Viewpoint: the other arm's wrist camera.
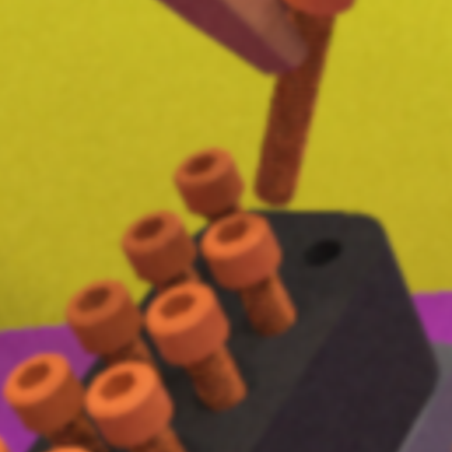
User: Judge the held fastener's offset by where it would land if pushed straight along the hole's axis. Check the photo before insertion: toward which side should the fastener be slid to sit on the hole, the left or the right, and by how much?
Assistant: The right, 3.6 mm
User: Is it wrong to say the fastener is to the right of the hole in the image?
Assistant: Yes
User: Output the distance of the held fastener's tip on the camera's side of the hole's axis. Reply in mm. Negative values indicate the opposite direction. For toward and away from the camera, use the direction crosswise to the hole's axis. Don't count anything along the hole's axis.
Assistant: 6.1
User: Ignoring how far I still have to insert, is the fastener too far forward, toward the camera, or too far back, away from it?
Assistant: It's too far forward.
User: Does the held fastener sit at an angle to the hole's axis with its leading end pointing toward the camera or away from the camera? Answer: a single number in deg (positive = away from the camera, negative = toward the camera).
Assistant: 18
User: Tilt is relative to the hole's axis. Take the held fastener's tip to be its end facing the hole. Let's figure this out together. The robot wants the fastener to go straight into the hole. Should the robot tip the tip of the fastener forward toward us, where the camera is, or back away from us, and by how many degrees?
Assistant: Forward toward us, 18 degrees.
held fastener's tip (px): (273, 193)
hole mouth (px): (321, 253)
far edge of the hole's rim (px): (317, 242)
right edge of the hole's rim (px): (341, 244)
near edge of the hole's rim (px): (326, 263)
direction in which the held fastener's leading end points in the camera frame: [-0.16, 0.59, 0.79]
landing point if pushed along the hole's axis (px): (311, 277)
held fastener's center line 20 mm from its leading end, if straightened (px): (233, 104)
